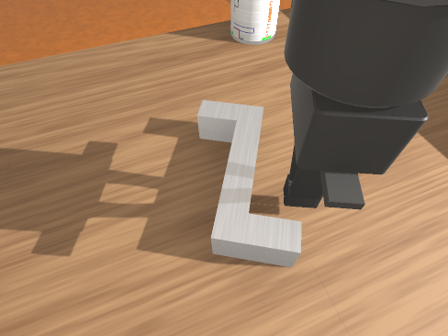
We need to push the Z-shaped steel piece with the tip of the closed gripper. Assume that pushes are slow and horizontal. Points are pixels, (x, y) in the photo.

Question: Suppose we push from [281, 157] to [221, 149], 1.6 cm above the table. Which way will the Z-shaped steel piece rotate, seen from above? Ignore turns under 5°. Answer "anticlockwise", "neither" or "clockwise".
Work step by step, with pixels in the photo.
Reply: In the photo, it goes mostly left.
The center of mass is at [241, 172].
The push's line passes above the center of mass.
Pushing left, above the center of mass, turns it counterclockwise.
Answer: anticlockwise
